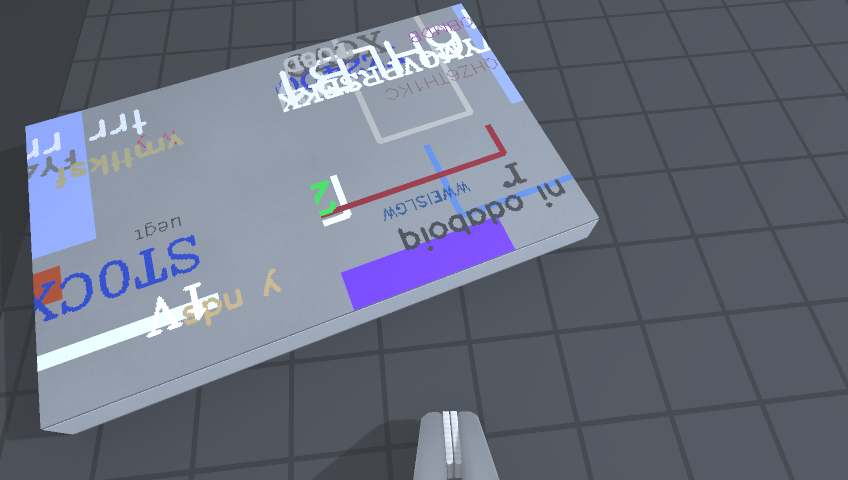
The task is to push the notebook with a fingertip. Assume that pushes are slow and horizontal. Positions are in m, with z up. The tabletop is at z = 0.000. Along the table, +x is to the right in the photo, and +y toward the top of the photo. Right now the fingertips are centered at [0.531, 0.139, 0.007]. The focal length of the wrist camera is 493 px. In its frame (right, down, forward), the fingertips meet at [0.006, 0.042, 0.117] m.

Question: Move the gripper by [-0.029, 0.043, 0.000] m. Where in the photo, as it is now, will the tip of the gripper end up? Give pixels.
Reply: [339, 253]

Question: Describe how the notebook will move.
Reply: It slides along with almost no turn.
